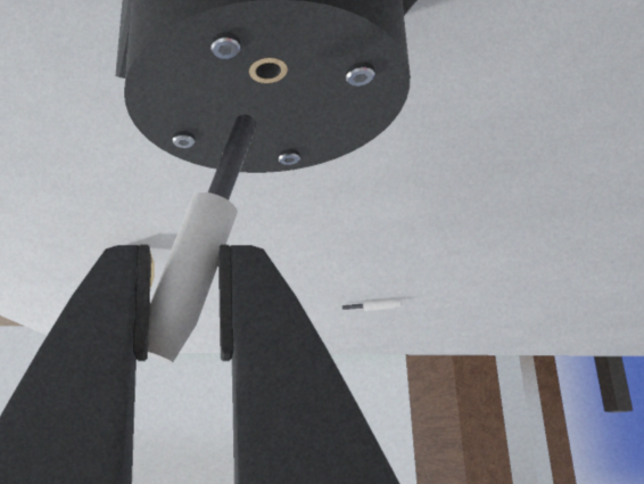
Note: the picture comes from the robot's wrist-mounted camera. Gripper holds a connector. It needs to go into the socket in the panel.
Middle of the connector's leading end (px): (247, 119)
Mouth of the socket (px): (268, 70)
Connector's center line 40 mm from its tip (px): (169, 324)
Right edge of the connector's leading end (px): (254, 121)
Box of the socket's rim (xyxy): [255, 62, 281, 79]
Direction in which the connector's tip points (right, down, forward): [0.34, -0.90, 0.29]
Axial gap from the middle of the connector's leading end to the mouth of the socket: 8 mm
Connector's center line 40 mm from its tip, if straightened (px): (246, 338)
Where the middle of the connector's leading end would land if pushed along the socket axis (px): (247, 81)
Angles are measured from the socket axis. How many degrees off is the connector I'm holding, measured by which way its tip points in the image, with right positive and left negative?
18°
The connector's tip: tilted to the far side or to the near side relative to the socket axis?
Far side
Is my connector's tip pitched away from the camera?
Yes.
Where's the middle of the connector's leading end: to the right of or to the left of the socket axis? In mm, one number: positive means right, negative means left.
-4
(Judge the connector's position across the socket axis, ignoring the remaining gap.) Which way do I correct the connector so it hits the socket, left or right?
right
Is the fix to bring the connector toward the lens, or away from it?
Toward the lens, 3 mm.
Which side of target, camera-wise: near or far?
Far.
